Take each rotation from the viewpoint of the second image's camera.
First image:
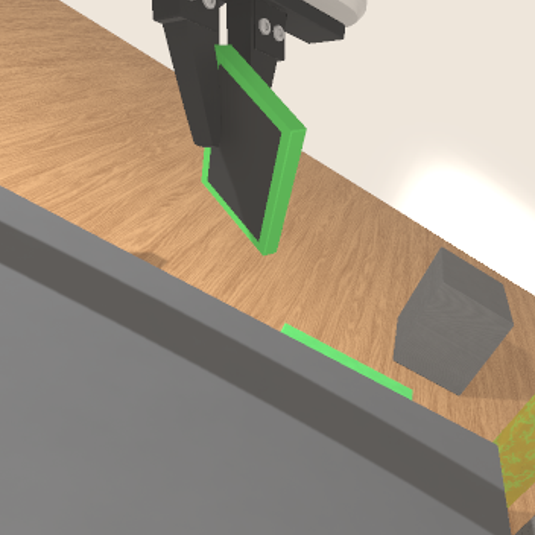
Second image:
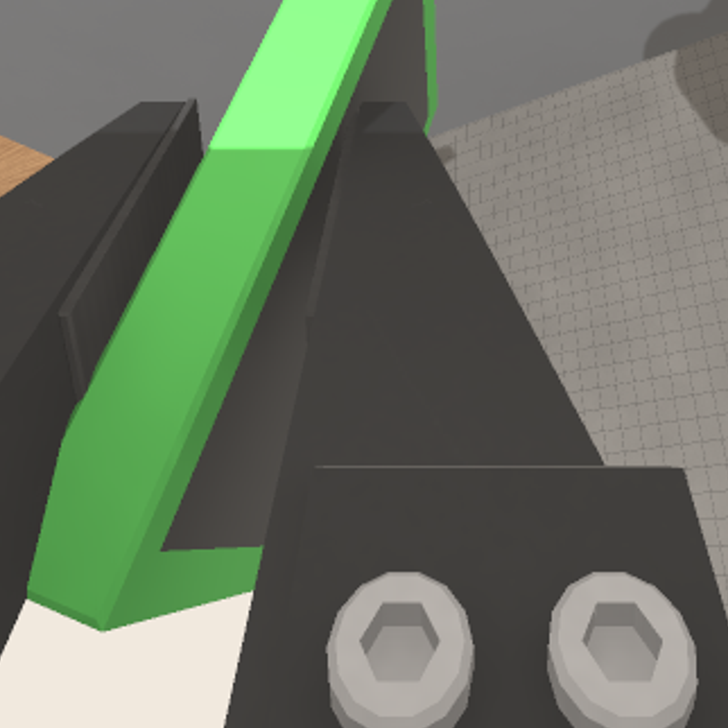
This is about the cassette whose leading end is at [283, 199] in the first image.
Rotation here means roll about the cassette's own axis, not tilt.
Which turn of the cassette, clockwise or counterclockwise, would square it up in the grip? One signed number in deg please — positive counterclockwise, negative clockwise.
+17
